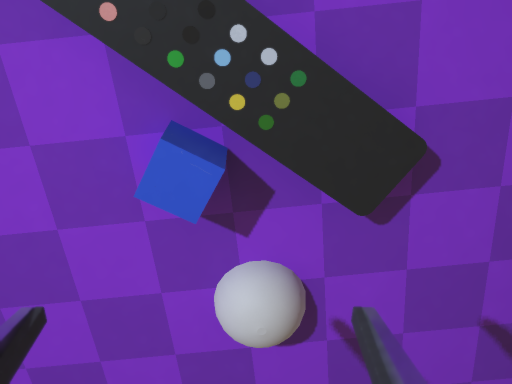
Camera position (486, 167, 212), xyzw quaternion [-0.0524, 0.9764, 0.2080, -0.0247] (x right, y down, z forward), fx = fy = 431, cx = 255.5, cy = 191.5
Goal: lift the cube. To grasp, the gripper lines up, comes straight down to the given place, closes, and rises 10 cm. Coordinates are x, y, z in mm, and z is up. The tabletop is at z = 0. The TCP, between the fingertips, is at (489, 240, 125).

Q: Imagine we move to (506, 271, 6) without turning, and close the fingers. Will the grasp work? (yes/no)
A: no
